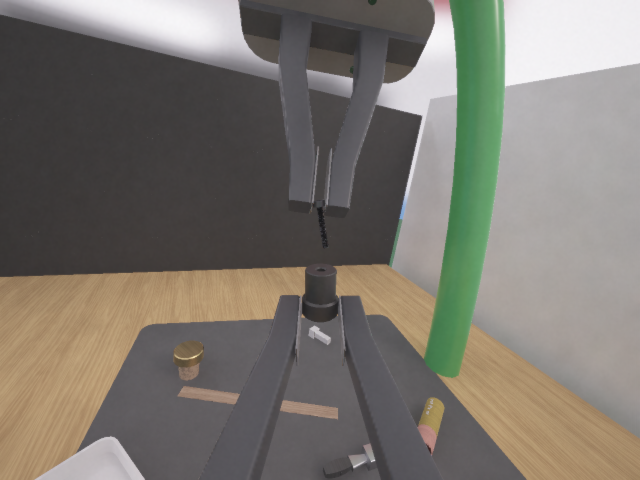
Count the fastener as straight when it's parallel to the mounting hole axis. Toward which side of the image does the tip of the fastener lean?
Right
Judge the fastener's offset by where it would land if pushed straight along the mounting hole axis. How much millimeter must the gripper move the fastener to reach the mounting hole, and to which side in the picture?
1.8 mm to the left
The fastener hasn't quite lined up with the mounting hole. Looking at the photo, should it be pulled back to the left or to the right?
It should be pulled back to the left.
